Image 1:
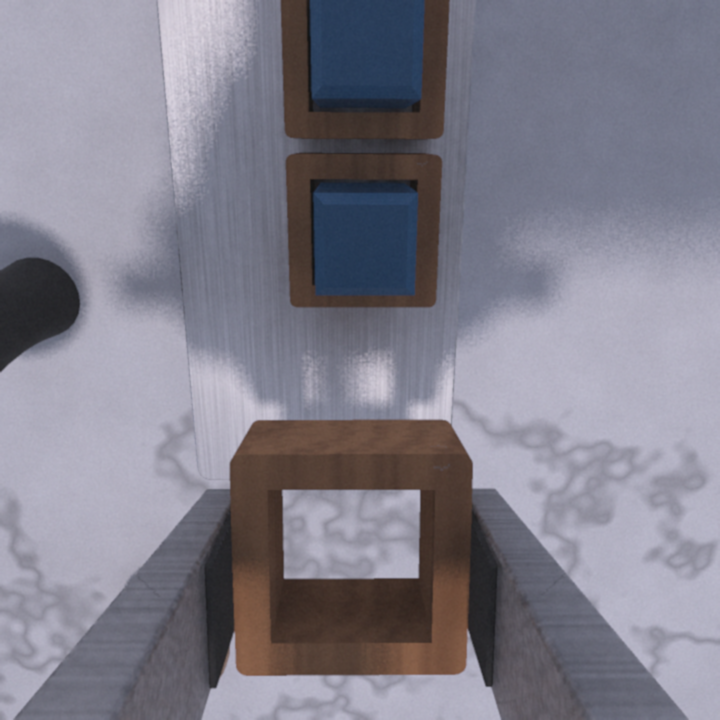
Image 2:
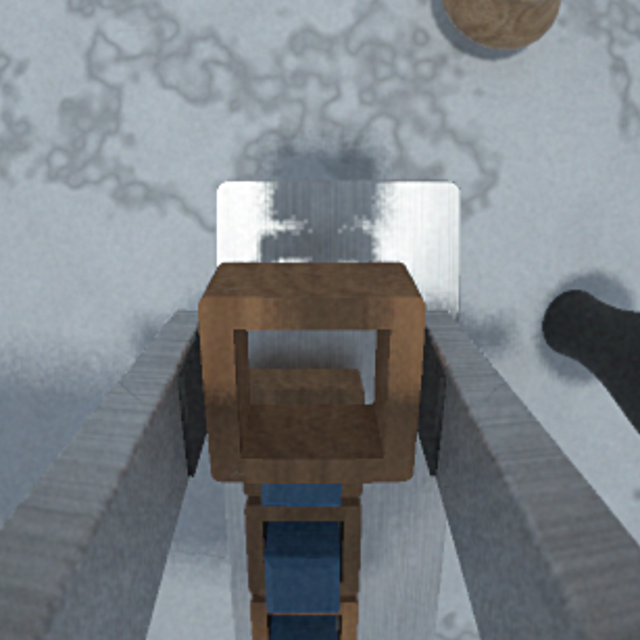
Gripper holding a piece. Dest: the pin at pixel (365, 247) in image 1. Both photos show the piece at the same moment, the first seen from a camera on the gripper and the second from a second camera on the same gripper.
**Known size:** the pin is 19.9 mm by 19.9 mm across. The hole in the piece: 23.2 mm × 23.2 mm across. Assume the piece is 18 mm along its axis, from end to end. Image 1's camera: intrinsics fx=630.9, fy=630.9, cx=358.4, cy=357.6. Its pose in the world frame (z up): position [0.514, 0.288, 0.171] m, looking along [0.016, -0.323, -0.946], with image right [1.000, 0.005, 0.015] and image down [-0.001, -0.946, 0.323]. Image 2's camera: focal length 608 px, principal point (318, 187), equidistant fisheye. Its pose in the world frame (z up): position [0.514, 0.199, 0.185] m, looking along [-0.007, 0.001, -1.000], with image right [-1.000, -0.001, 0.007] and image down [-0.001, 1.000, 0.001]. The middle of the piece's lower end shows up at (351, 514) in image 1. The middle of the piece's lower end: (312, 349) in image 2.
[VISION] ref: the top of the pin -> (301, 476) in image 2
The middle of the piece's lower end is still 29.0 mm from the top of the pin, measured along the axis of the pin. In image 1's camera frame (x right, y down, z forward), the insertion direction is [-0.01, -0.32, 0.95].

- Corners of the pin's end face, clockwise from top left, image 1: (323, 204), (408, 204), (405, 287), (324, 287)
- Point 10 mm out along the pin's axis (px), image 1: (367, 255)
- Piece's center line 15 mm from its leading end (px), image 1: (351, 556)
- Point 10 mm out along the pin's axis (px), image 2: (300, 495)
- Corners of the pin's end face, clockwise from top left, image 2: (267, 446), (334, 447), (333, 503), (269, 502)
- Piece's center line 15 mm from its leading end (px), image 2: (312, 388)
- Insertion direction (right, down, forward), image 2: [-0.01, 0.00, 1.00]
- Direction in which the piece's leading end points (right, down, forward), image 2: [-0.01, -0.16, 0.99]
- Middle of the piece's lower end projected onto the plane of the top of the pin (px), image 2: (312, 316)
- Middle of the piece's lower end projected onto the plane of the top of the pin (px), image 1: (350, 438)

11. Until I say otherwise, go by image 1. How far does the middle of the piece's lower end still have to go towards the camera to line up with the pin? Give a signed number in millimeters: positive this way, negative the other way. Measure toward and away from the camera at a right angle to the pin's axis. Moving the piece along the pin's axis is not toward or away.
40.6

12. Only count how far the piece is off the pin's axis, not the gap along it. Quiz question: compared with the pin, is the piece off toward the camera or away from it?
Away from it

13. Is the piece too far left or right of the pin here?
left

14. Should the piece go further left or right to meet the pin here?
right

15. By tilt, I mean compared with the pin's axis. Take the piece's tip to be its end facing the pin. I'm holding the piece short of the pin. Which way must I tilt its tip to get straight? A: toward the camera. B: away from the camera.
A

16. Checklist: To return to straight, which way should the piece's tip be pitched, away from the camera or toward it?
The tip should be pitched 9° toward the camera.

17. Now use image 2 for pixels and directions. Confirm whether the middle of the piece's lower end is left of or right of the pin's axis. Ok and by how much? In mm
Right, 1.3 mm
